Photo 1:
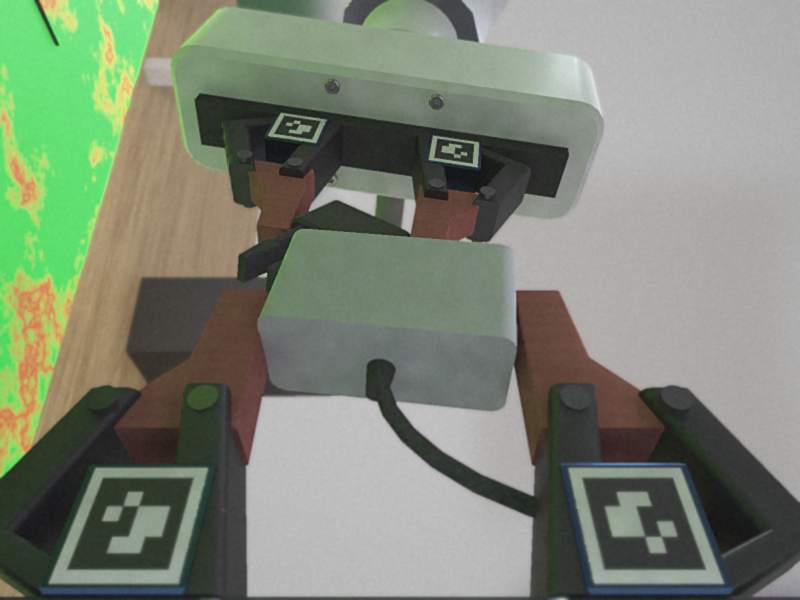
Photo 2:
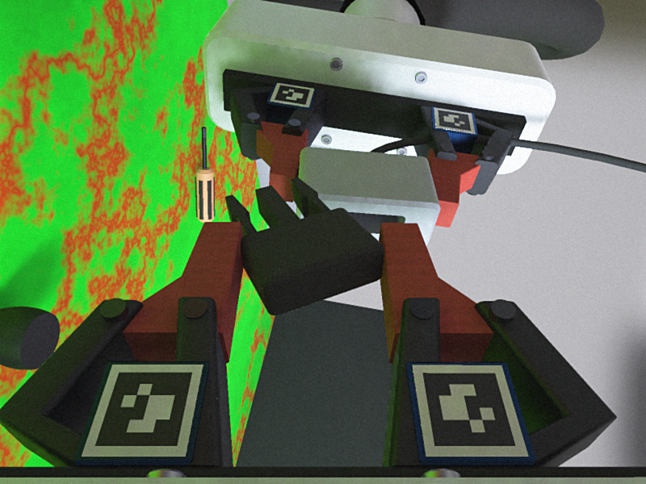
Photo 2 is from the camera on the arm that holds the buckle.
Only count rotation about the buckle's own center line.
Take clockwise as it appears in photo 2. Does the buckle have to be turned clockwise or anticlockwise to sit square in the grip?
clockwise
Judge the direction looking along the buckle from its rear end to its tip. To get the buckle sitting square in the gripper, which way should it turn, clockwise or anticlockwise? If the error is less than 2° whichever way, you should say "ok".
clockwise
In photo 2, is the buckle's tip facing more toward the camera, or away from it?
away
